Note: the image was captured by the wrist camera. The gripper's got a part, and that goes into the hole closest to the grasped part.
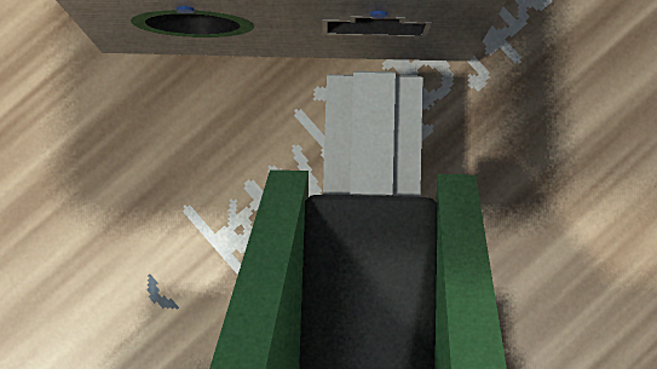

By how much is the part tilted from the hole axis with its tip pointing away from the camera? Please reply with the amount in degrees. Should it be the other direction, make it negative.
1
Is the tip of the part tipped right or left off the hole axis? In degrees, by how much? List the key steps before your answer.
Tip at [375, 79]
30 mm back along its center line: [368, 326]
If it were straight, that would be at [371, 326]
The difference has a component of 2.4 px left
At about 8.35 px/mm, that's 2.4 / 8.35 = 0.3 mm
Its tail end leans asin(0.3 / 30) = 1° that way, so its tip points right
Final answer: Right, 1°
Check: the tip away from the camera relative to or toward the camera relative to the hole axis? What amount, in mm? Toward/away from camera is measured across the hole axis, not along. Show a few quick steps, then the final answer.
Tip at [375, 79], hole at [375, 28]
Gap along the axis ≈ 6.3 mm
Pushed straight in, it lands at [375, 29]
Its miss has a component of 1.5 px away from the camera
Scale that way ≈ 1.76 px/mm
Offset = 1.5 / 1.76 = 0.9 mm
Final answer: Away, 0.9 mm
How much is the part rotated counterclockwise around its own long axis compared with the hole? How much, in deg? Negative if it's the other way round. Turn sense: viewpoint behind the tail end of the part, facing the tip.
3
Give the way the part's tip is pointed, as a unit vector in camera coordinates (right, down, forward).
[0.03, -0.99, 0.16]
